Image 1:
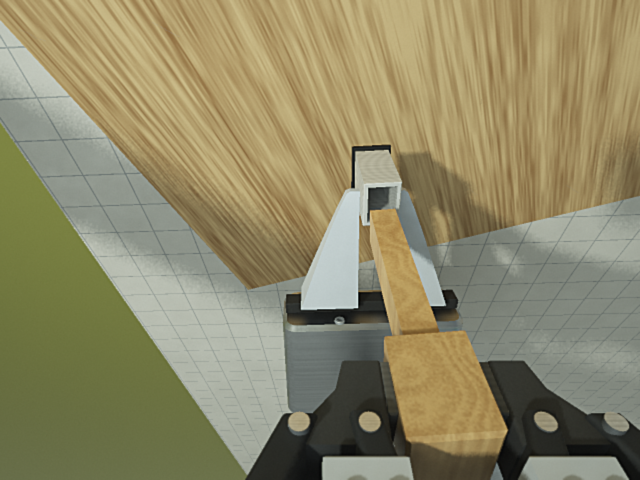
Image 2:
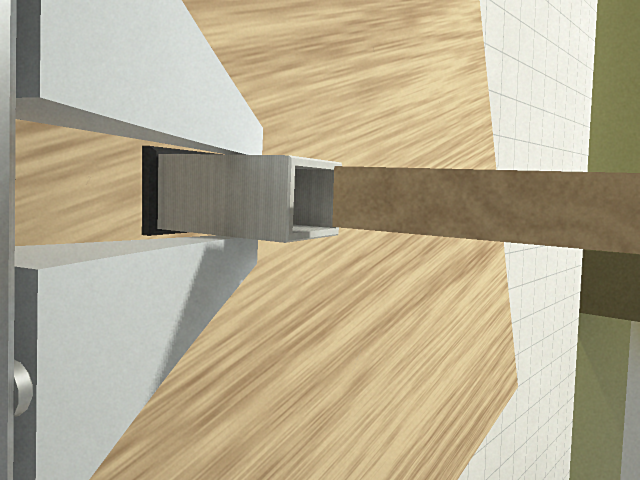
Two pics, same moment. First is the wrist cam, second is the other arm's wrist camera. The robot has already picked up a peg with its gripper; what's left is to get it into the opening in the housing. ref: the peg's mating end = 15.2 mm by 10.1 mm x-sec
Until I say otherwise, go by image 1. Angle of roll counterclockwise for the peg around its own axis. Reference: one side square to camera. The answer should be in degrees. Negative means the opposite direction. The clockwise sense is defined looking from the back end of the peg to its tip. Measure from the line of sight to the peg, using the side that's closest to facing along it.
-14
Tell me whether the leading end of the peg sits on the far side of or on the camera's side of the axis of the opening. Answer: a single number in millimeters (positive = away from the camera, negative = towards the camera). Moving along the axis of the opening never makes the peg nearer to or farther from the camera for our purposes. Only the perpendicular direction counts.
3
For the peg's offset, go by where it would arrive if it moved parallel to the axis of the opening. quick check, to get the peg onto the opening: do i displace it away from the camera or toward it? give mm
toward the camera, 3 mm
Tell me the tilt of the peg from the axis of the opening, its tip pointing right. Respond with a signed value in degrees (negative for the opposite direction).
0
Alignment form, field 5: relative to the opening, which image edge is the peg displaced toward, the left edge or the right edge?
Left edge
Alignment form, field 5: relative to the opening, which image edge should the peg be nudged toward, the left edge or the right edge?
Right edge
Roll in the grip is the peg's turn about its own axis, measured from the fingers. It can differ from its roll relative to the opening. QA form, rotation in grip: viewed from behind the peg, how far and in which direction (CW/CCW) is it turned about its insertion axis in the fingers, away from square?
4° CCW
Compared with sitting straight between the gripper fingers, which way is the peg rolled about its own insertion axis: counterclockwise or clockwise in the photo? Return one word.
counterclockwise
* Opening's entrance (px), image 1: (381, 204)
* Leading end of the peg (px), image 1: (382, 225)
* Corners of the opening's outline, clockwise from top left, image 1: (368, 187), (397, 186), (394, 221), (366, 222)
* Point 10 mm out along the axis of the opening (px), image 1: (385, 217)
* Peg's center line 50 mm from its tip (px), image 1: (408, 314)
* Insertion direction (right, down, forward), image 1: [-0.03, -0.57, 0.82]
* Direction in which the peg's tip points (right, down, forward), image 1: [-0.03, -0.57, 0.82]
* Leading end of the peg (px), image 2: (352, 195)
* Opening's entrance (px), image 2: (317, 199)
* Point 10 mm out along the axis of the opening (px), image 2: (364, 202)
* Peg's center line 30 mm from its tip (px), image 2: (533, 205)
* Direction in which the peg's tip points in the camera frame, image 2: [-0.87, -0.09, 0.48]
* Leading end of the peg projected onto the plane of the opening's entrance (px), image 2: (307, 192)
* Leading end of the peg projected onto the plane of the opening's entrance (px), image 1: (378, 213)
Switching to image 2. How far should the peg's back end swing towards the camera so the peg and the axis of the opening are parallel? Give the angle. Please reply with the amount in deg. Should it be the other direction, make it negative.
0
